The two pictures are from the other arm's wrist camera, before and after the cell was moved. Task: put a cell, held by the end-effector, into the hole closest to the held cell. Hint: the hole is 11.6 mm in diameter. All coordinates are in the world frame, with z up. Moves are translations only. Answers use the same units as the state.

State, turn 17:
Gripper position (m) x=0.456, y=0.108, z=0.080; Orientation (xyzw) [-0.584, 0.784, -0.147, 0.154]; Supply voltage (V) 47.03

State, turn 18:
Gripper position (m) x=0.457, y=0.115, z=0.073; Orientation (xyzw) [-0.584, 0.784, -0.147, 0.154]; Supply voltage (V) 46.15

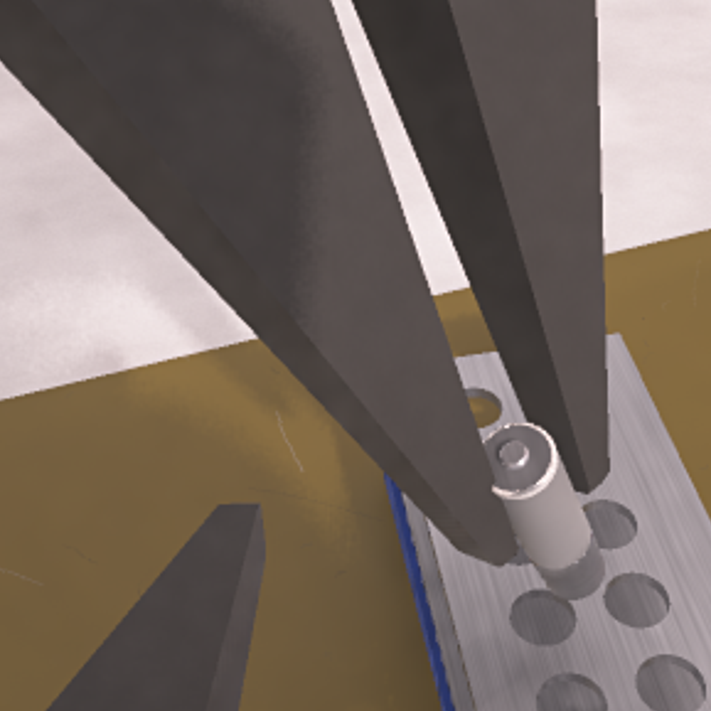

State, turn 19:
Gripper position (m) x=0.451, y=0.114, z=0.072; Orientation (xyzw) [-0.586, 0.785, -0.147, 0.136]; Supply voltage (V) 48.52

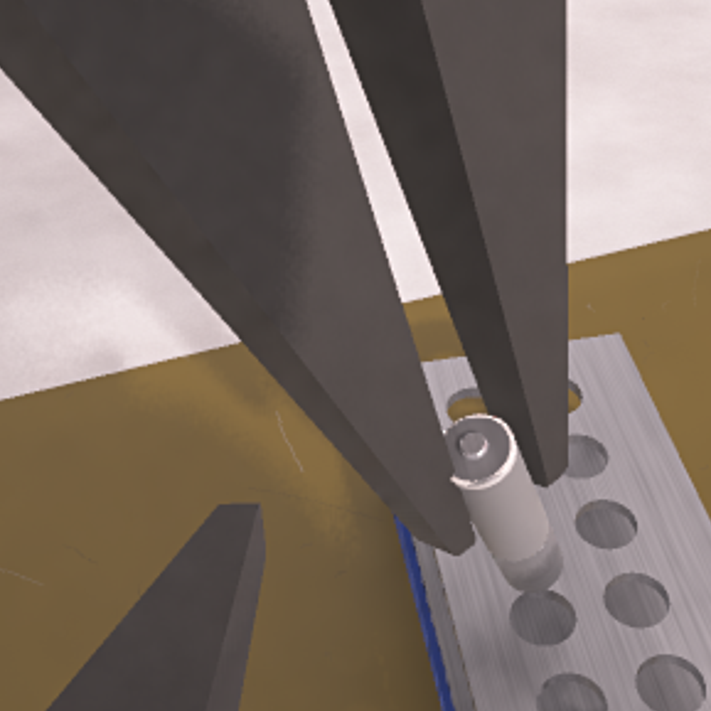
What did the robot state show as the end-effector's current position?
x=0.451, y=0.114, z=0.072
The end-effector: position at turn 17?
x=0.456, y=0.108, z=0.080
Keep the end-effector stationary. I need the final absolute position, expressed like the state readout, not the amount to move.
x=0.451, y=0.114, z=0.072
